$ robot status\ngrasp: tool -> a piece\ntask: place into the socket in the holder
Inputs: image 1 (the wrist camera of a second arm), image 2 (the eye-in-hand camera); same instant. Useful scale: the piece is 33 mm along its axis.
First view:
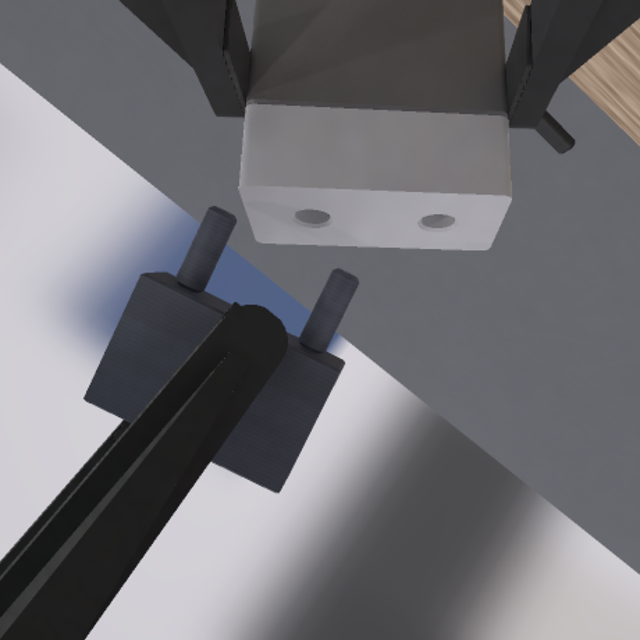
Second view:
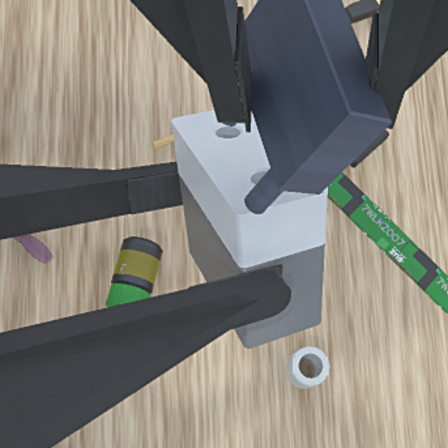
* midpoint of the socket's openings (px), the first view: (375, 221)
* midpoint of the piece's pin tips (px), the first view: (286, 241)
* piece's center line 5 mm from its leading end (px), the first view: (271, 272)
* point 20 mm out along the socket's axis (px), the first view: (373, 341)
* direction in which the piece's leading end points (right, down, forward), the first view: [0.45, -0.89, -0.09]
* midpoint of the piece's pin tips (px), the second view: (239, 161)
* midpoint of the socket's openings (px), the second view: (245, 152)
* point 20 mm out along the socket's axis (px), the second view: (240, 61)
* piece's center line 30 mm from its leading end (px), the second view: (328, 51)
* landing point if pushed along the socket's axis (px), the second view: (240, 191)
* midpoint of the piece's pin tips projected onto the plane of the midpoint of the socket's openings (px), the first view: (289, 199)
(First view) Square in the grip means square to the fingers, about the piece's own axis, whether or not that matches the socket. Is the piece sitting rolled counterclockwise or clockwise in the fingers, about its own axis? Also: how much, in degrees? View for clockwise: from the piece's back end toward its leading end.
counterclockwise, 21.7 degrees
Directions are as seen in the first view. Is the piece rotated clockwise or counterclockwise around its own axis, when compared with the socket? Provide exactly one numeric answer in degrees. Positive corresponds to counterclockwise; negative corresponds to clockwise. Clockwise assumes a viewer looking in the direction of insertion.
-1.4
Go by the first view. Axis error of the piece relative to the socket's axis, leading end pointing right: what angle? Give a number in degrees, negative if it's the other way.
23.7
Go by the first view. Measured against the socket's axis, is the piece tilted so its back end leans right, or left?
left
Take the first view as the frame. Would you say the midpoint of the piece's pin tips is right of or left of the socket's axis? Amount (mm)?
left, 13 mm
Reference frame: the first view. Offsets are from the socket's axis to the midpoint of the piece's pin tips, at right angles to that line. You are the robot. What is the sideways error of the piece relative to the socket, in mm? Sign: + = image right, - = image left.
-13 mm
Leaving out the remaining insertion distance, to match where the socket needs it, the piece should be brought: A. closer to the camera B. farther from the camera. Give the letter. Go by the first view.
B
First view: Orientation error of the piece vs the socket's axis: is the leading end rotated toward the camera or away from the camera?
toward
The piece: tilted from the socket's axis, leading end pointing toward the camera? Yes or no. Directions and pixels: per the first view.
yes
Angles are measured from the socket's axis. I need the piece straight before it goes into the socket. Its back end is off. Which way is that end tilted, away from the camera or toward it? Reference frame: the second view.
Toward the camera.
